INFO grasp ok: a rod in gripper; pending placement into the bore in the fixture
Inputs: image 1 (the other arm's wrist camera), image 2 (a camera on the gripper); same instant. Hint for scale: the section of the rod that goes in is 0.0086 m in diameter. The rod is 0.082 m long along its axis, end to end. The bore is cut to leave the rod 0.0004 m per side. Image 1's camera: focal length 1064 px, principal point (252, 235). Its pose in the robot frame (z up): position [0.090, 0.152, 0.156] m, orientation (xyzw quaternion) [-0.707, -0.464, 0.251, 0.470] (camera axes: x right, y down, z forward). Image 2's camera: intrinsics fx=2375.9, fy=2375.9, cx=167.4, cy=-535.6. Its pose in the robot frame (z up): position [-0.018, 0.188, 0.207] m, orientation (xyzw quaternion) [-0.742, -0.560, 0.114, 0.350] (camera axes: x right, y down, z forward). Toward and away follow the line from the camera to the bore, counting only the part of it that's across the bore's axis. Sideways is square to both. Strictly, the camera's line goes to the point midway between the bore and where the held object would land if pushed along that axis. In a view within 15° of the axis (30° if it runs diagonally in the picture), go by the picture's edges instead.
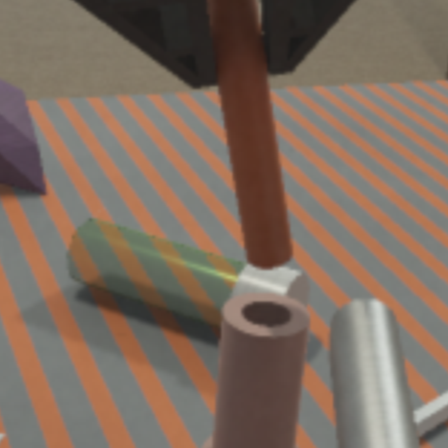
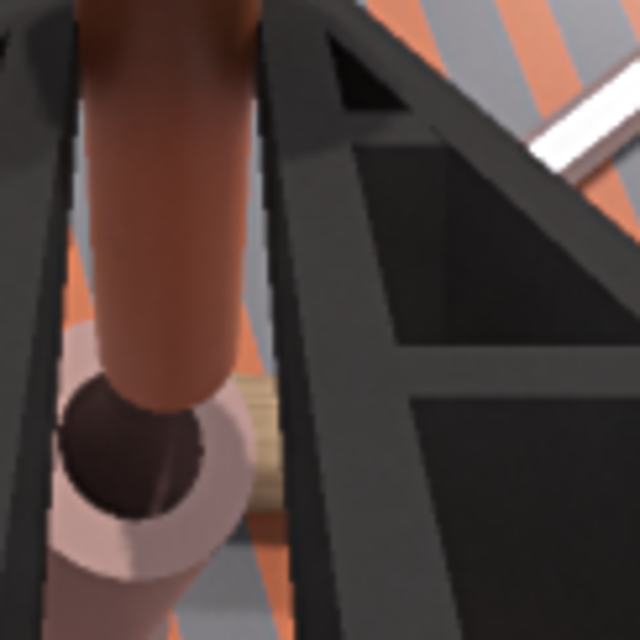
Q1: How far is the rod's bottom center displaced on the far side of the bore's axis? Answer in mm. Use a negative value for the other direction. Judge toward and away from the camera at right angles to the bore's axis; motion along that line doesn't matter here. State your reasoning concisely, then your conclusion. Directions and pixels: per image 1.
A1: Image 1: bottom at (270, 260), bore at (266, 313)
Image 2: bottom at (167, 345), bore at (130, 442)
Let g be the gap along the axis, d the offset away from image 1's camera, and s the offset to the right in image 1
s ≈ -0.2 mm
In image 1 it looks 9.5 mm out along the axis: 0.87 g + 0.5 d = 9.5
In image 2 it looks 5.7 mm out along the axis: 0.38 g + 0.86 d + 0.34 s = 5.7
Solving: g = 9.5 mm, d = 2.5 mm
Answer: 2.5
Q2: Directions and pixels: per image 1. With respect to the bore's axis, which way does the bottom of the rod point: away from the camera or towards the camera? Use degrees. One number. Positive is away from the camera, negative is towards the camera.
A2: 2
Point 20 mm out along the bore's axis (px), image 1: (276, 213)
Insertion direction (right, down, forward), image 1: [-0.08, 0.90, 0.43]
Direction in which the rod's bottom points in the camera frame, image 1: [0.14, 0.88, 0.45]
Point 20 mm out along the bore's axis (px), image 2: (206, 318)
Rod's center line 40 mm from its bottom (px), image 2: (167, 15)
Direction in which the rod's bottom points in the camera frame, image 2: [0.00, 0.67, 0.75]
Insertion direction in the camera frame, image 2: [-0.22, 0.65, 0.73]
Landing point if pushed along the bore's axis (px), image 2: (133, 402)
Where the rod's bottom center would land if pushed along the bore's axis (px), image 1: (266, 306)
